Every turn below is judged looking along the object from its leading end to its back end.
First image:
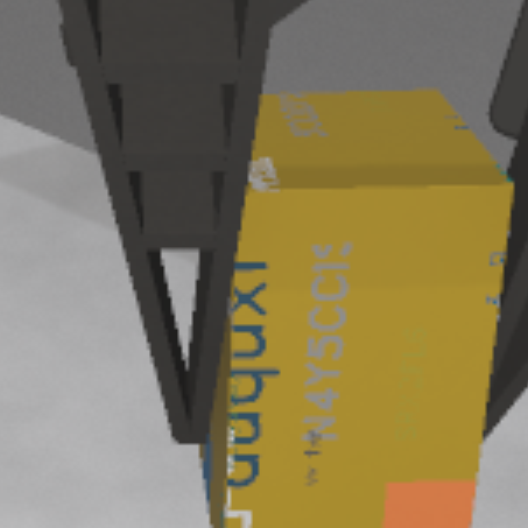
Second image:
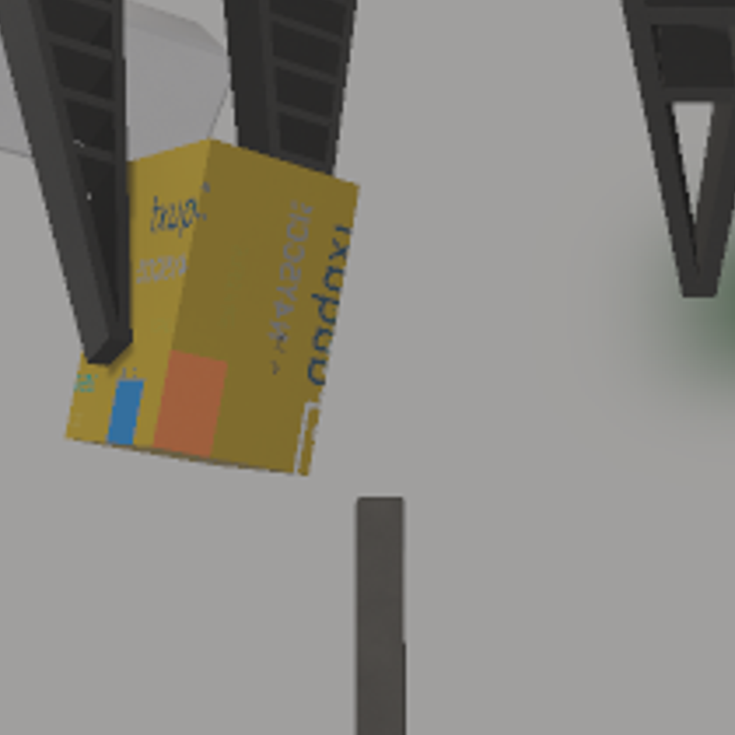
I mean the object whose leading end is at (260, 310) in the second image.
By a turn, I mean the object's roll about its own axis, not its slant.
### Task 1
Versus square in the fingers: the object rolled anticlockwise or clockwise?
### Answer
Clockwise
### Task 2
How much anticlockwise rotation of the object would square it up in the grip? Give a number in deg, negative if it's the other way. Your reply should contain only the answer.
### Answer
2
